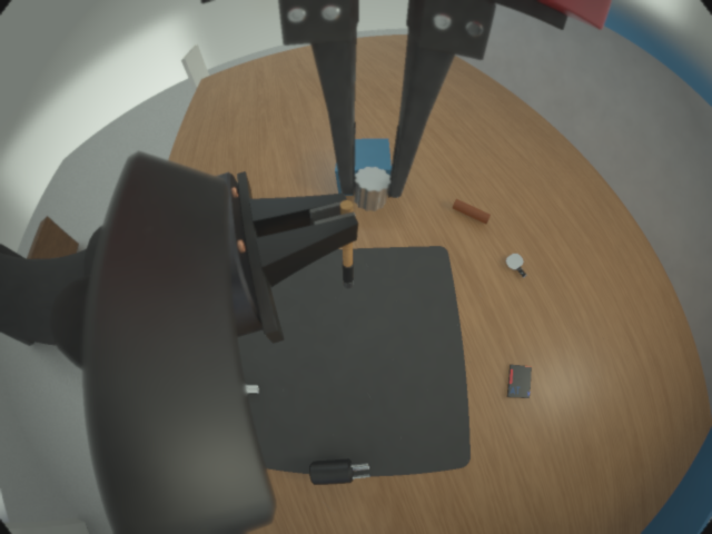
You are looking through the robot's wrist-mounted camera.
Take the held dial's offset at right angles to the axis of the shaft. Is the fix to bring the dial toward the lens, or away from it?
Away from the lens, 1.6 mm.

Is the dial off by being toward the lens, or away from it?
Toward the lens, 1.6 mm.

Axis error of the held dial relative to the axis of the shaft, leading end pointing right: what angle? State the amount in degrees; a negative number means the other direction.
-3

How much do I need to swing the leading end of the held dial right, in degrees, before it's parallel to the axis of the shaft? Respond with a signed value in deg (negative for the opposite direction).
+3
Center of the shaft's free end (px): [346, 204]
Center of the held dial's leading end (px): [369, 198]
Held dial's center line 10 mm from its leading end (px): [372, 184]
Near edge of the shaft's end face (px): [346, 209]
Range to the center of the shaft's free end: 13.8 cm
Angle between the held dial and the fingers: 4°
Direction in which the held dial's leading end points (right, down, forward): [-0.06, 0.46, 0.89]
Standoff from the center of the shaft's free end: 0.66 cm
